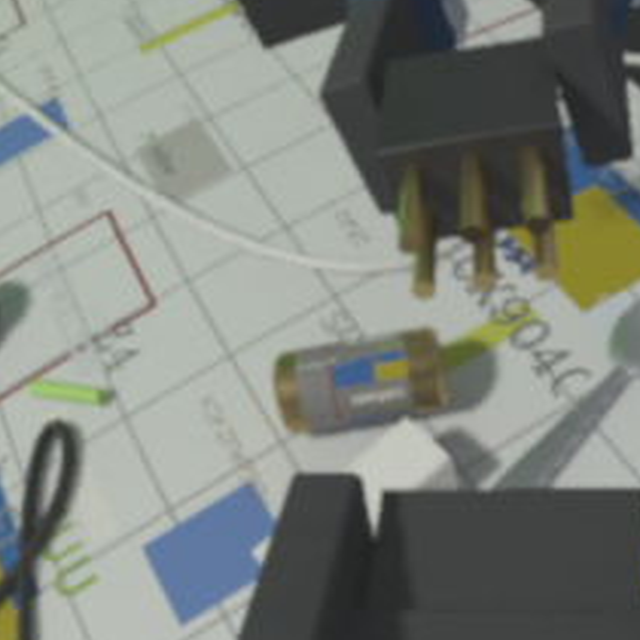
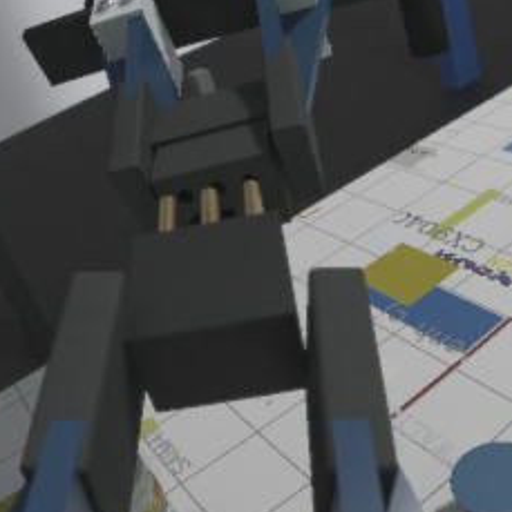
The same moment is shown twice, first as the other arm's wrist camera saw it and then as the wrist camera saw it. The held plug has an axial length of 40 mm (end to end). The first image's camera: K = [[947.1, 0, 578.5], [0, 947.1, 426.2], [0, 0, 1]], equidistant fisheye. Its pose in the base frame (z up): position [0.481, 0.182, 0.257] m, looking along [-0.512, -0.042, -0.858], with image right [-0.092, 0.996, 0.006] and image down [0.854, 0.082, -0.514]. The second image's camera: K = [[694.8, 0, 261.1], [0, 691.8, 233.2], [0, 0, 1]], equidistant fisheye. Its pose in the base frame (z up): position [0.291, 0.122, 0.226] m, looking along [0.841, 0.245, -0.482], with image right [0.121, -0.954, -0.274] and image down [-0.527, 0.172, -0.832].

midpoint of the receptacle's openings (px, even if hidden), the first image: (517, 539)
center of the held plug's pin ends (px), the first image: (478, 259)
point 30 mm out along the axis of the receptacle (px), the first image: (523, 355)
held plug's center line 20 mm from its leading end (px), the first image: (477, 166)
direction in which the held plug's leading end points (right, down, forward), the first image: [0.08, 0.78, -0.62]
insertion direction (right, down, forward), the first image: [0.01, 0.78, -0.63]
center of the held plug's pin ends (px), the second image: (213, 211)
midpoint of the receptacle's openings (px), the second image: (222, 202)
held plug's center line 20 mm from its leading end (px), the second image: (216, 278)
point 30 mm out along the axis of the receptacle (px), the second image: (218, 285)
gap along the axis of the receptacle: 29.7 mm
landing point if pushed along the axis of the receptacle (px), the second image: (218, 135)
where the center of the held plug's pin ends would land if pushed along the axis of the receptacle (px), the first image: (462, 447)
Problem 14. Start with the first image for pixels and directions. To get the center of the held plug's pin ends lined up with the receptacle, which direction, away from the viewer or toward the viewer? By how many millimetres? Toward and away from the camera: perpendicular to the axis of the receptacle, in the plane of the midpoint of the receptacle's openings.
17.7 mm away
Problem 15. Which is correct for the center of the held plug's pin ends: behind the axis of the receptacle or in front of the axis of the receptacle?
in front
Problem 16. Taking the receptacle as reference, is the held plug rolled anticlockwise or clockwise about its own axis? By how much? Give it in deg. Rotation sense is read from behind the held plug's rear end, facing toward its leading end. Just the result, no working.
6 degrees clockwise
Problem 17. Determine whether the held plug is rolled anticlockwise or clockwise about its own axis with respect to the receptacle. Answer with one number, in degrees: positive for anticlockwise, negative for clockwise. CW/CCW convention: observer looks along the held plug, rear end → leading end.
-6
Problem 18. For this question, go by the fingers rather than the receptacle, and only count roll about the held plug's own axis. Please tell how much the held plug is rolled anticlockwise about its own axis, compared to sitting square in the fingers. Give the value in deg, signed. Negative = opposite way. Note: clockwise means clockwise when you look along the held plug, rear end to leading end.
8
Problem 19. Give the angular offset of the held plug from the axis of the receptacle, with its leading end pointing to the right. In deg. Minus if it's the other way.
4
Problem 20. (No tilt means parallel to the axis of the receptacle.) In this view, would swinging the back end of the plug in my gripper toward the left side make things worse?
Yes
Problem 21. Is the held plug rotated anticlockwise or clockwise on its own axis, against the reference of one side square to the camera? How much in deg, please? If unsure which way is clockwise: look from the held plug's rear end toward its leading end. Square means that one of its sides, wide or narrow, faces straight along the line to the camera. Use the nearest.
10 degrees clockwise
